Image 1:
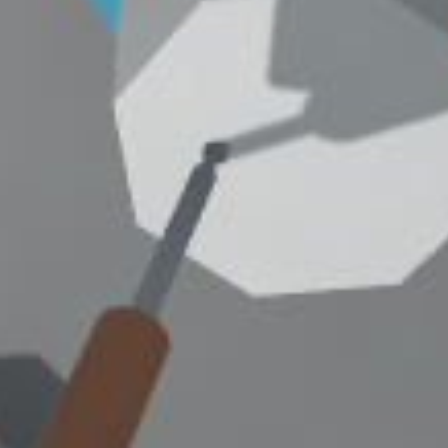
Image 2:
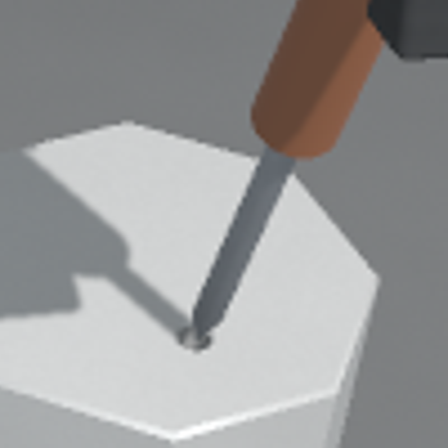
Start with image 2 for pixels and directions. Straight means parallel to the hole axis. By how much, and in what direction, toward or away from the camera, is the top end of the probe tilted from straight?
13° toward the camera
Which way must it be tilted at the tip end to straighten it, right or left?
right
